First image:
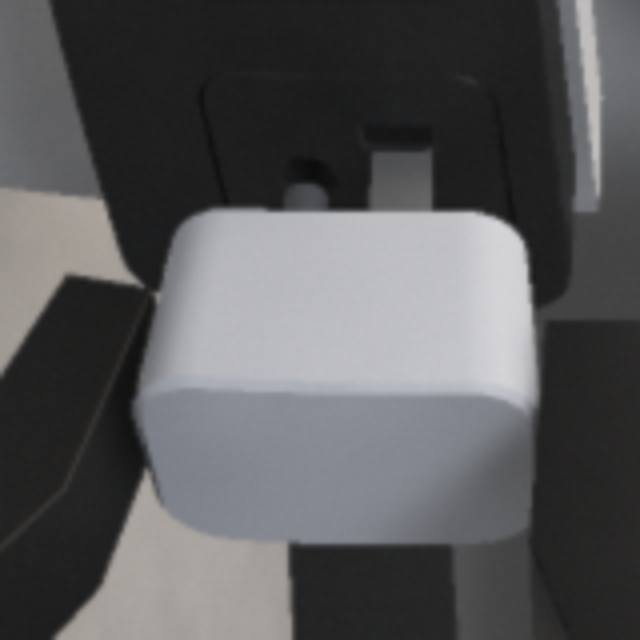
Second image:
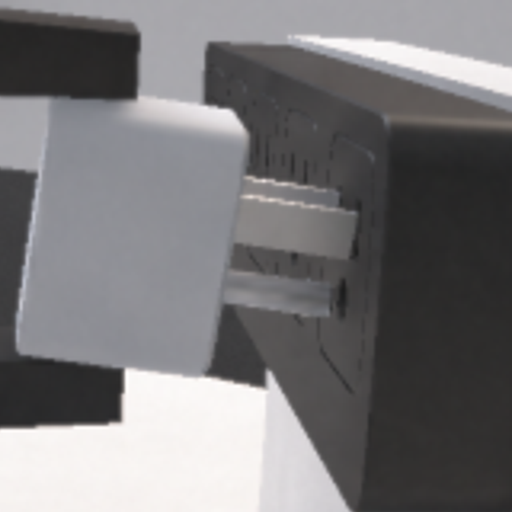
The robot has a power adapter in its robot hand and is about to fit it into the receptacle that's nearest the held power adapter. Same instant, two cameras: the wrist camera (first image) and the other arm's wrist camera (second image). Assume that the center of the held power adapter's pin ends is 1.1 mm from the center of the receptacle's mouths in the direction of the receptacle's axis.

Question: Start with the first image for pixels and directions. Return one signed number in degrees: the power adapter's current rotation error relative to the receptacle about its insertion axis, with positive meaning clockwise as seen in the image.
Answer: 4
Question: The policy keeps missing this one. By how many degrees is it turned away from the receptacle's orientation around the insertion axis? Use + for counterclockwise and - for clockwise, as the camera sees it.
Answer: -4°
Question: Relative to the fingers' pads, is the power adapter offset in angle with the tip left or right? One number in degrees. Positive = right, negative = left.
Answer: -7
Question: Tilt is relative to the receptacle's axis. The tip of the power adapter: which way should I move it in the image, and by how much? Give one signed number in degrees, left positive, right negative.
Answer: -6°
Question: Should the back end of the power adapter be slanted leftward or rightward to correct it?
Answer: It should be slanted leftward.
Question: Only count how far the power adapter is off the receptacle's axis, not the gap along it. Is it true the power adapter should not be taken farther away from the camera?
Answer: Yes
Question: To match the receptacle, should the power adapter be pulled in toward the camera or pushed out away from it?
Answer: Pulled in
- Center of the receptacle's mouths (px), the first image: (359, 180)
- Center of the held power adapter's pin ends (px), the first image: (359, 196)
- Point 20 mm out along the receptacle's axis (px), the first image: (328, 296)
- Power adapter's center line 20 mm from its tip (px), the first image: (351, 313)
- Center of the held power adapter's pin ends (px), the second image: (339, 260)
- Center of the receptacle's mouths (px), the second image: (344, 258)
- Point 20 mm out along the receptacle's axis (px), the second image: (202, 253)
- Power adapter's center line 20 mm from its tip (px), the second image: (197, 239)
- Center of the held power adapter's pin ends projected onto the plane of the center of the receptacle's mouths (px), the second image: (346, 261)
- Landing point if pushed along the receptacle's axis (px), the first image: (361, 190)
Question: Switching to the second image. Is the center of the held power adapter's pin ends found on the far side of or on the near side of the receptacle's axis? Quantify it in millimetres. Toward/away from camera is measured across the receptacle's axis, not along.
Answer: Near side, 2 mm
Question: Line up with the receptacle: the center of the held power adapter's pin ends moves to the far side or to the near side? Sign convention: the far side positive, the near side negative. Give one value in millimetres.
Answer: +2
